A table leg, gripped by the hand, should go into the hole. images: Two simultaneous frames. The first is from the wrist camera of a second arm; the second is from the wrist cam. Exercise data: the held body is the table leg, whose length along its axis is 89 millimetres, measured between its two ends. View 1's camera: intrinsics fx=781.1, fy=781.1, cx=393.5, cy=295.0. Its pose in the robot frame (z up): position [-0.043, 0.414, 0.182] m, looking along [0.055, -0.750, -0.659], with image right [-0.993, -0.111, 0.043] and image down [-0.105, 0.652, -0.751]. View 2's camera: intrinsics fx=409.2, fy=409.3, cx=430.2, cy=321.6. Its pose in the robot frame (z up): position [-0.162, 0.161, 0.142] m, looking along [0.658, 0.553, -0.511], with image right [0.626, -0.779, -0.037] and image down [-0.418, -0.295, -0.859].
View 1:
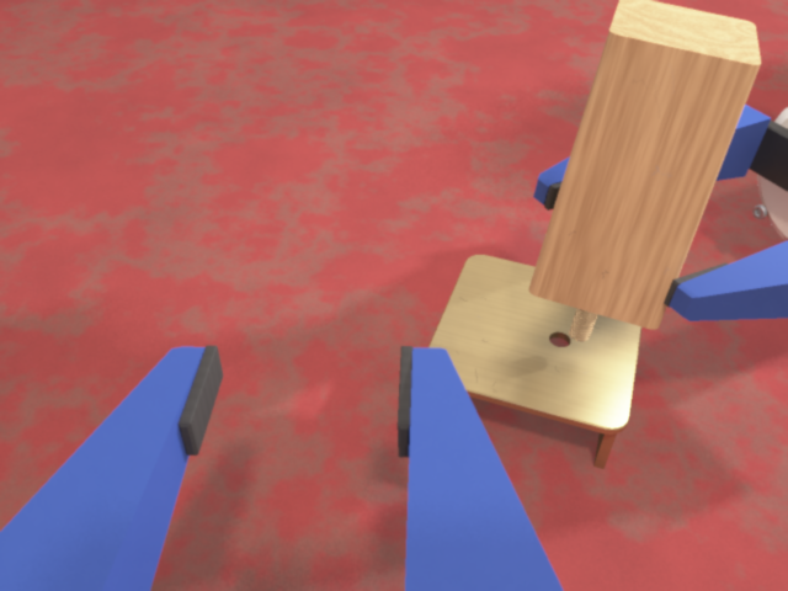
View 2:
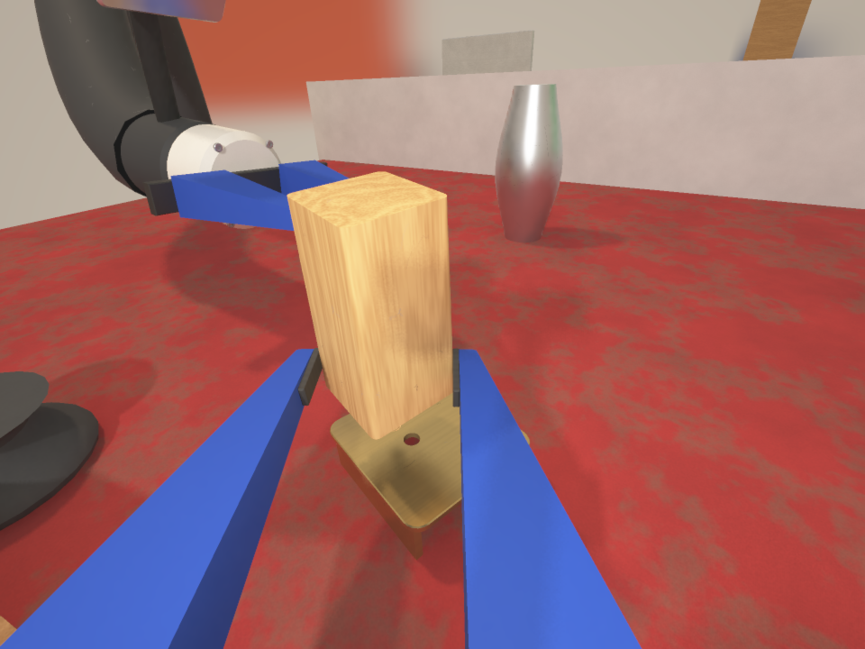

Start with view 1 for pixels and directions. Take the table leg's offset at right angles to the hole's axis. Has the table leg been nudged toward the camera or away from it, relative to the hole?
Toward it

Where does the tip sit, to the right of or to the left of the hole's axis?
Right

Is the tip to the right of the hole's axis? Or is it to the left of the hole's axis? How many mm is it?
Right, 5 mm

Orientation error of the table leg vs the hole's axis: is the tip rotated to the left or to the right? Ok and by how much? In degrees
Left, 3°

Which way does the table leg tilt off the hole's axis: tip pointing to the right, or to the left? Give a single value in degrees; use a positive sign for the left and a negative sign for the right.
3

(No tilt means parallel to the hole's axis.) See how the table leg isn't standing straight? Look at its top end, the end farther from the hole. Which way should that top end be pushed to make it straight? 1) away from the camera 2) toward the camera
2

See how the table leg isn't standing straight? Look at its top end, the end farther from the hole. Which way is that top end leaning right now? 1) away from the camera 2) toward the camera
1
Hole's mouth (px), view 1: [559, 339]
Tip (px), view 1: [579, 335]
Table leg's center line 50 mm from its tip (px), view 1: [631, 183]
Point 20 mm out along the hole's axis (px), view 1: [572, 288]
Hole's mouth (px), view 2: [411, 439]
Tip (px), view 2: [393, 425]
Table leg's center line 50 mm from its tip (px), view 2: [380, 319]
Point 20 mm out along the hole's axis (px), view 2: [408, 400]
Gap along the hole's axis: 7 mm
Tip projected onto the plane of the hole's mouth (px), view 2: [395, 439]
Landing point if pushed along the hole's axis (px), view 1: [574, 353]

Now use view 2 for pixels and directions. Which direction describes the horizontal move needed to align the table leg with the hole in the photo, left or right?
Right
